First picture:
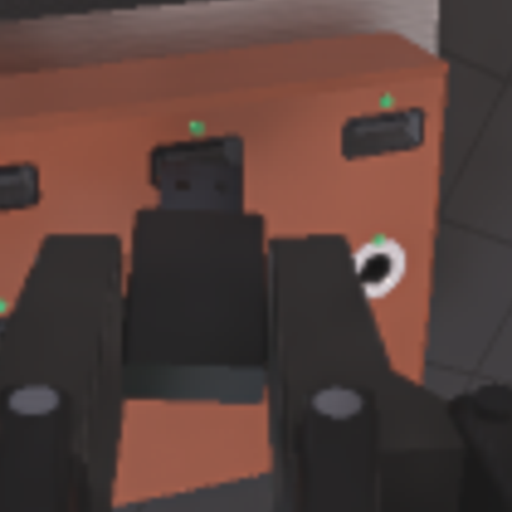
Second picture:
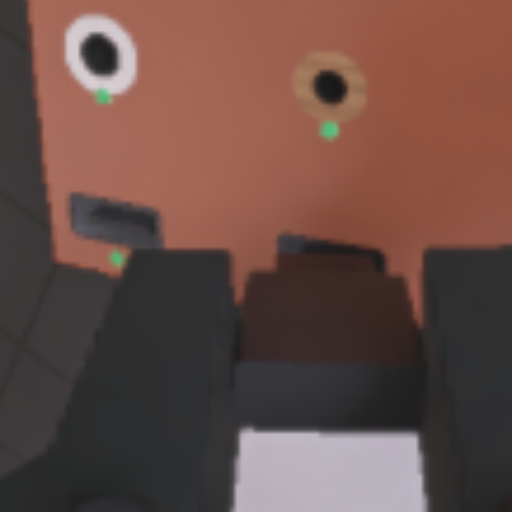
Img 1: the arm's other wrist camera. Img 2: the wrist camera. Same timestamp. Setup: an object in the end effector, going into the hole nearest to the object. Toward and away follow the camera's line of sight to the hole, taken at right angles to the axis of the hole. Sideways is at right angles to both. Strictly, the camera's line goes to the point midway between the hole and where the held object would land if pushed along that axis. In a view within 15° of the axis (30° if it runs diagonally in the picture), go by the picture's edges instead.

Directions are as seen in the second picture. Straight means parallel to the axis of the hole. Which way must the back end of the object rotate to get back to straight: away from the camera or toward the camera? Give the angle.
Away from the camera, 23.4°
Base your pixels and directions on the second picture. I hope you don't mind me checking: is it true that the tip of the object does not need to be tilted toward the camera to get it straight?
No
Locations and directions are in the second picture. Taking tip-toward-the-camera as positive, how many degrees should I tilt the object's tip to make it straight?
23.4 degrees
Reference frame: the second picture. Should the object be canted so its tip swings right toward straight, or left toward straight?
Right
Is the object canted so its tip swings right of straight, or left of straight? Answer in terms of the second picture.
Left
